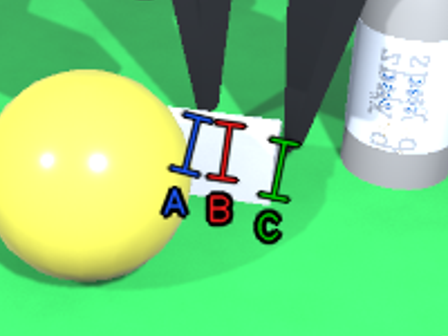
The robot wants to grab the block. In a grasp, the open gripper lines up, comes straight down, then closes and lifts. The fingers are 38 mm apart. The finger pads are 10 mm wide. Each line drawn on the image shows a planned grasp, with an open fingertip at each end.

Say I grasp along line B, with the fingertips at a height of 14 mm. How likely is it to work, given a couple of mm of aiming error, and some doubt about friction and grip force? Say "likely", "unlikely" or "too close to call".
likely
